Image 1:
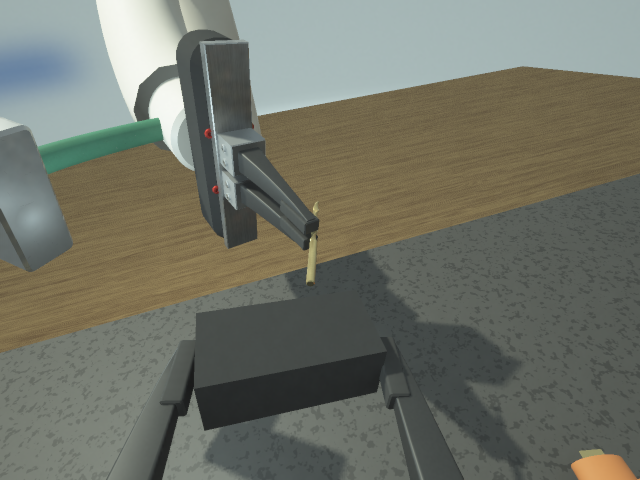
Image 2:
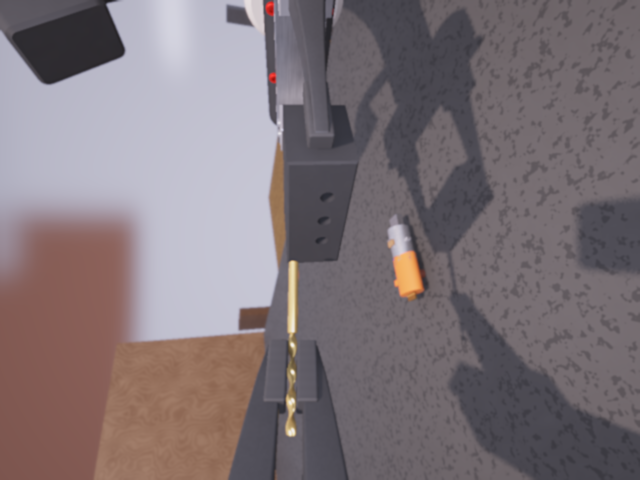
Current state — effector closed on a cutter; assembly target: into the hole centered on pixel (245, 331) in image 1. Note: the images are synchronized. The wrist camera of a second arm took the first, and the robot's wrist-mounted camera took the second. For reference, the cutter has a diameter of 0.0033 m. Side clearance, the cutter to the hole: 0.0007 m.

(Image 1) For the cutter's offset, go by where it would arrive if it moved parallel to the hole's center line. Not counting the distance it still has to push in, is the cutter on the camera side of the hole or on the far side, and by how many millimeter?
On the camera side, 7.0 mm.

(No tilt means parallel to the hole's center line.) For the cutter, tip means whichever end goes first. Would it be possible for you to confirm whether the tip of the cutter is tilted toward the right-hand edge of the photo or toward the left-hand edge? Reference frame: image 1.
It is tilted toward the left-hand edge.

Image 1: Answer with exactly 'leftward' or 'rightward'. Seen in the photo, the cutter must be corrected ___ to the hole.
leftward

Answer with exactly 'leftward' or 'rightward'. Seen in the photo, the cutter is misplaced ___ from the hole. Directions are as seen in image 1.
rightward

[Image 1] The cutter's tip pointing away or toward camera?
away

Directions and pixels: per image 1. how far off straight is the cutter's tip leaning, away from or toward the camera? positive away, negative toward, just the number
+2°

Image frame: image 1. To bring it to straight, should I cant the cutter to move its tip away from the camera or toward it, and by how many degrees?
Tip toward the camera, 2°
